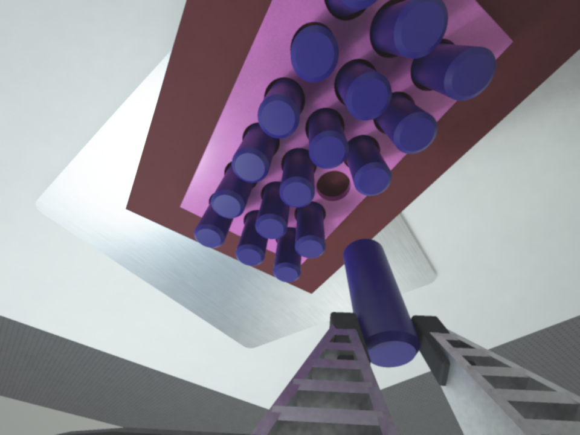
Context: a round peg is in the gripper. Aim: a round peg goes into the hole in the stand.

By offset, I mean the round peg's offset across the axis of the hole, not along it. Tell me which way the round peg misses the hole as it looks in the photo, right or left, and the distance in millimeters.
Right, 8.0 millimeters
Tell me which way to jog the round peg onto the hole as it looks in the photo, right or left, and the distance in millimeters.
Left, 8.0 millimeters
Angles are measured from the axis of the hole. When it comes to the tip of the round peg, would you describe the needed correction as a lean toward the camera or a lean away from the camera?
Toward
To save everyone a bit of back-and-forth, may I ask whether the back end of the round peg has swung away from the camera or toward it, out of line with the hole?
Toward
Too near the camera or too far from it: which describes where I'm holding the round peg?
Too far from it.
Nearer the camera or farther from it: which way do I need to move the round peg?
Nearer the camera.
